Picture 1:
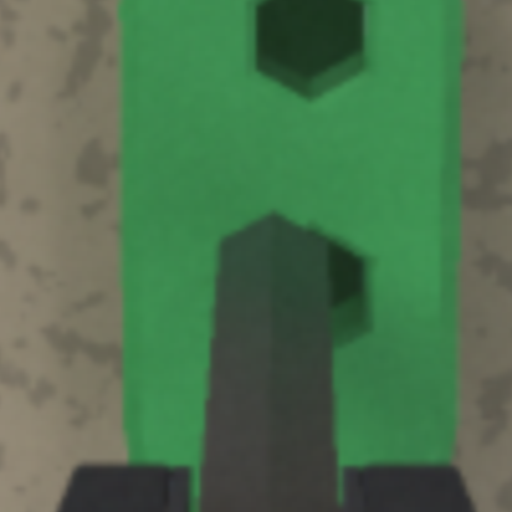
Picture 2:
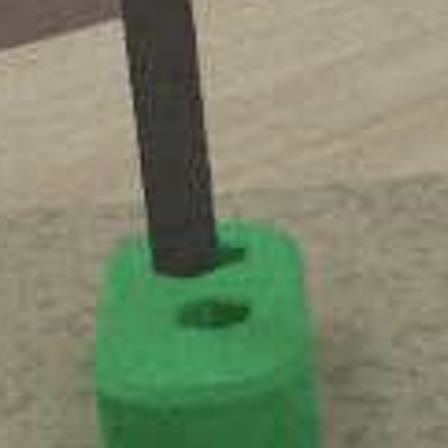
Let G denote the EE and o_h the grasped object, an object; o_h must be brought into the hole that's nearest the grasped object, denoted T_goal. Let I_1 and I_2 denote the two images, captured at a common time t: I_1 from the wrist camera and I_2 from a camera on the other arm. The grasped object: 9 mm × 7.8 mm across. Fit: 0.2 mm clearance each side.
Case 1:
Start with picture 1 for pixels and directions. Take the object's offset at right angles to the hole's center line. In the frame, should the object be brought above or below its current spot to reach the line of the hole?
Below

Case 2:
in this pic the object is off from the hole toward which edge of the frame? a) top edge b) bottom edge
a

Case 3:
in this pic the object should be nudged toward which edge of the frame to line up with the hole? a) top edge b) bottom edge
b

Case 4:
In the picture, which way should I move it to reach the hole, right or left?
right

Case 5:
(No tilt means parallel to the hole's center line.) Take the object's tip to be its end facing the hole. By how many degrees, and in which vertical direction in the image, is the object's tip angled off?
4° up
